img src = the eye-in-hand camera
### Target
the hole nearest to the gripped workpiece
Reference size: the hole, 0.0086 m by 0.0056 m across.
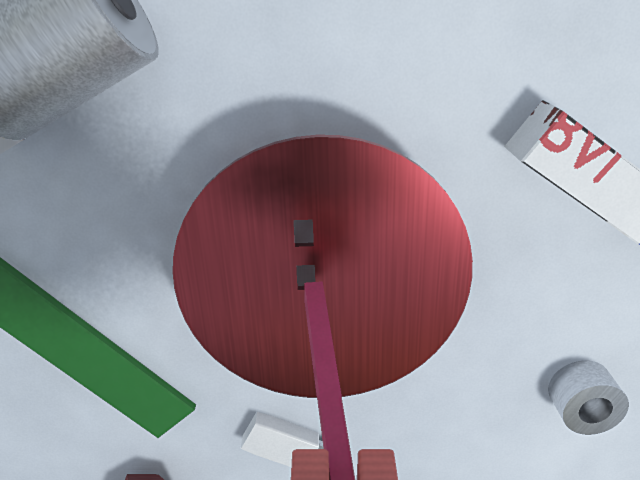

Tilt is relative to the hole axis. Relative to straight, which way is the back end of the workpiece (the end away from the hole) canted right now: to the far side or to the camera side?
Far side
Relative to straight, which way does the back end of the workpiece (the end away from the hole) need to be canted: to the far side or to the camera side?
Camera side
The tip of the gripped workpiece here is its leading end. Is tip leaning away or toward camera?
toward
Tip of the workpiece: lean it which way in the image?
Right
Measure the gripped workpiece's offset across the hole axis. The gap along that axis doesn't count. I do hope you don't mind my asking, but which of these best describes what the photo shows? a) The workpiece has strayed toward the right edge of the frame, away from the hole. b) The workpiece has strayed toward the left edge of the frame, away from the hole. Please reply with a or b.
a
